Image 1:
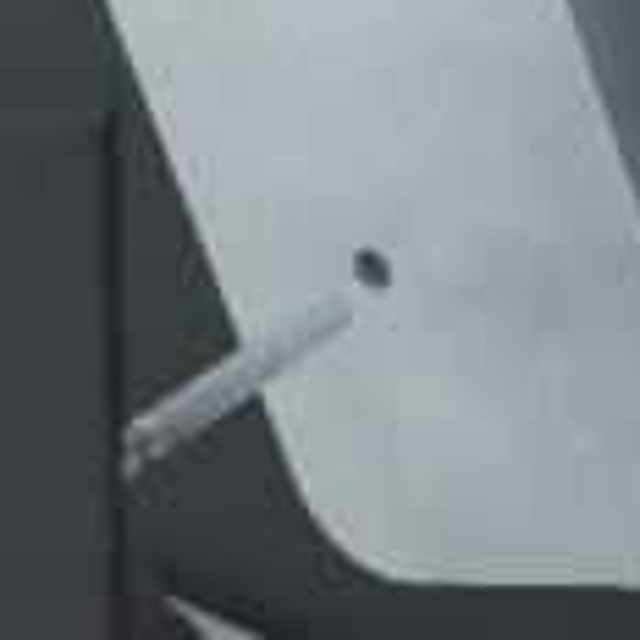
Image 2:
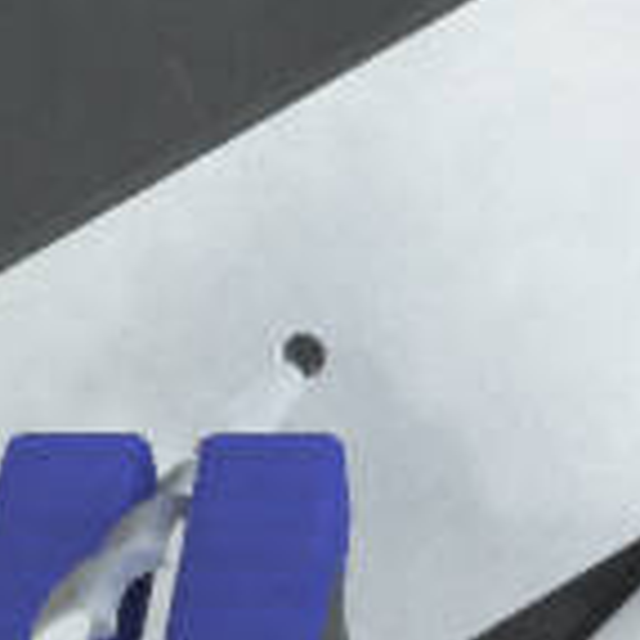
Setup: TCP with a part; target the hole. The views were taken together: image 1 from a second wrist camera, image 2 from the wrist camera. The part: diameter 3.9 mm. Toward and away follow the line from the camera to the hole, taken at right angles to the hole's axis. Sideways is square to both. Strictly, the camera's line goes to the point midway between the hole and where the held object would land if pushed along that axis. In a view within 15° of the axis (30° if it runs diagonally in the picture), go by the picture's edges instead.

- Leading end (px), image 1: (338, 309)
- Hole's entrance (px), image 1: (370, 271)
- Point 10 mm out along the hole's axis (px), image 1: (307, 310)
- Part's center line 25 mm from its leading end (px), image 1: (159, 429)
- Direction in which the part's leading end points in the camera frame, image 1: [0.68, -0.39, 0.62]
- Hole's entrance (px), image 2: (302, 356)
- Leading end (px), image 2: (283, 382)
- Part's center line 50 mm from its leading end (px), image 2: (117, 573)
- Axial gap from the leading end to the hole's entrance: 6.6 mm
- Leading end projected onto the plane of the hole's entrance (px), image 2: (293, 367)
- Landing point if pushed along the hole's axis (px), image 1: (379, 283)
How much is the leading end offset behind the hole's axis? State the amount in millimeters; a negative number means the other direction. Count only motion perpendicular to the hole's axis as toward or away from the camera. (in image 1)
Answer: -0.1
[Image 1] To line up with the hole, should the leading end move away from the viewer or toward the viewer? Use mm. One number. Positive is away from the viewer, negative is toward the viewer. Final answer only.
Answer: 0.1
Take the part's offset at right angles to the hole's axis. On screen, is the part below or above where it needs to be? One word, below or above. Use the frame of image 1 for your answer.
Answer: below
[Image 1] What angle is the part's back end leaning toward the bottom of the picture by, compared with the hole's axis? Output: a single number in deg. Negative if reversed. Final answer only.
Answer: 2
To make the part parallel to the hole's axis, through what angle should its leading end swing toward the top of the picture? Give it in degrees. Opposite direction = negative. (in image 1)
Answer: -2
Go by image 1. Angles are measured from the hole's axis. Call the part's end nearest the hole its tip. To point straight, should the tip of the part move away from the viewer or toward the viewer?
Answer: away
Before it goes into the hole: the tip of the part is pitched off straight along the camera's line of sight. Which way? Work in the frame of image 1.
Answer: Toward the lens
